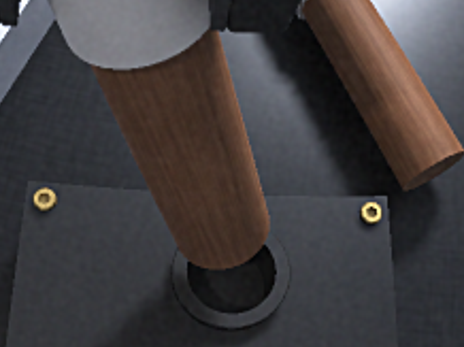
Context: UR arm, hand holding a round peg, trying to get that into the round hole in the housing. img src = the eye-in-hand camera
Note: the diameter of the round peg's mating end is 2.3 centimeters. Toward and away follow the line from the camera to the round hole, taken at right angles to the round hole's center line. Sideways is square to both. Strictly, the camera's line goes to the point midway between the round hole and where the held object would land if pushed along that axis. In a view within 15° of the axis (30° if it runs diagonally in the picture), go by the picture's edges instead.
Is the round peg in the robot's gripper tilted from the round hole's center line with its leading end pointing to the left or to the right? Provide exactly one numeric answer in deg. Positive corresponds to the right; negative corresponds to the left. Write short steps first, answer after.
Leading end at (221, 227)
50 mm back along its center line: (172, 96)
If it were straight, that would be at (250, 144)
The difference has a component of 92.3 px to the left
At about 5.45 px/mm, that's 92.3 / 5.45 = 16.9 mm
Its tail end leans asin(16.9 / 50) = 20° that way, so its leading end points to the right
Answer: 20
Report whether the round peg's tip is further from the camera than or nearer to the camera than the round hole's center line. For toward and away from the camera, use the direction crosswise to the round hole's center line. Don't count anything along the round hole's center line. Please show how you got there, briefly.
Leading end at (221, 227), round hole at (231, 270)
Gap along the axis ≈ 19.0 mm
Pushed straight in, it lands at (214, 248)
Its miss has a component of 14.9 px further from the camera
Scale that way ≈ 3.62 px/mm
Offset = 14.9 / 3.62 = 4.1 mm
Answer: further
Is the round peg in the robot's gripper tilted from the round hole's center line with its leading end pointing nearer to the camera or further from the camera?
nearer
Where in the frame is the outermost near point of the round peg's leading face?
(202, 267)
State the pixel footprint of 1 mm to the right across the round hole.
3.8
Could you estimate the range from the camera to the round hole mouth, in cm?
19.4 cm
